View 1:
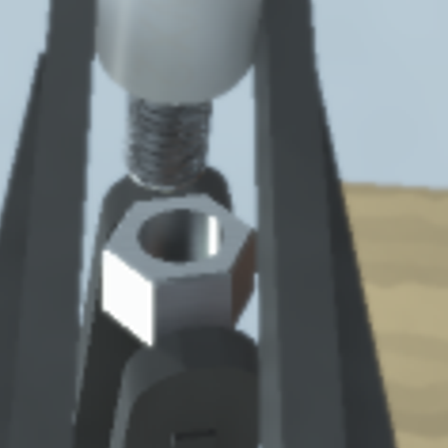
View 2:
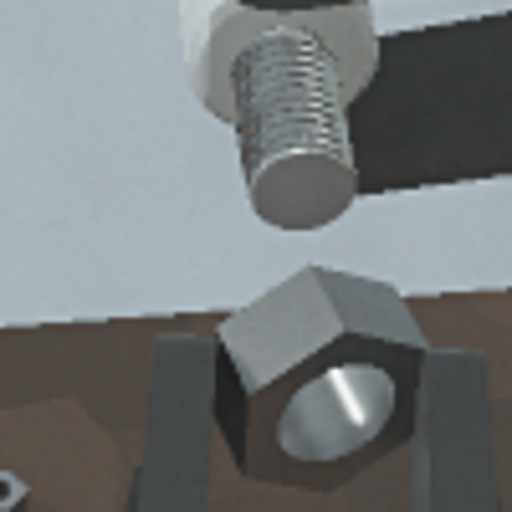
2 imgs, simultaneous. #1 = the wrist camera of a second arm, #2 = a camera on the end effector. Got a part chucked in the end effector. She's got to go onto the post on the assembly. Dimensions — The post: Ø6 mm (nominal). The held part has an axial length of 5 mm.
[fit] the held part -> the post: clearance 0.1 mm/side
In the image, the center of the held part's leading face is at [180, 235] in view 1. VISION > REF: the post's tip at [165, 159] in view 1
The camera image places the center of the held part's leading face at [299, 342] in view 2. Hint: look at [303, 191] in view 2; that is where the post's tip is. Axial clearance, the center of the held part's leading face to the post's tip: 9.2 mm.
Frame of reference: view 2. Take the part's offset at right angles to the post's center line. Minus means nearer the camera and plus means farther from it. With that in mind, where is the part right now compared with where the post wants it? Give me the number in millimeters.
+1.6 mm
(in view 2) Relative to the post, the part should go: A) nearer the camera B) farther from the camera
A
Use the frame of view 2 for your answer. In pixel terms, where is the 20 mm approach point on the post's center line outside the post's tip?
[346, 476]
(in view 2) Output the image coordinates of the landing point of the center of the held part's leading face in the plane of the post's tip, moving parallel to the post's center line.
[282, 218]
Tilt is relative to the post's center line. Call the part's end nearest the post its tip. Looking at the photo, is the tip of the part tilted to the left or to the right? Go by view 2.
To the left.
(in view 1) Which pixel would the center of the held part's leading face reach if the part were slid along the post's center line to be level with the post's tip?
[189, 144]
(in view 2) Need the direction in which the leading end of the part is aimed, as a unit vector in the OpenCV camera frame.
[-0.40, -0.48, 0.79]
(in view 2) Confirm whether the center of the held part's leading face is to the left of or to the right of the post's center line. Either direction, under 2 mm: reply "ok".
ok
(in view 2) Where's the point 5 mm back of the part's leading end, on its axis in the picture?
[336, 412]
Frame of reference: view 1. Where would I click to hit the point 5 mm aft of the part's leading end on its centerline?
[180, 297]
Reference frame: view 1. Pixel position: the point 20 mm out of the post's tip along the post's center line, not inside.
[148, 352]
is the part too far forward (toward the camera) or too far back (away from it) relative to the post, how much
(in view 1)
too far back, 1.4 mm
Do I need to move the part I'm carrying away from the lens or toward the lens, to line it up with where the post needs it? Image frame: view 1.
I need to move it toward the lens.
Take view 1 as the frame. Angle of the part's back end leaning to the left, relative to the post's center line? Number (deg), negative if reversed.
-4
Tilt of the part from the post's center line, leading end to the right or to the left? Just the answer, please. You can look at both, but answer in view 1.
left
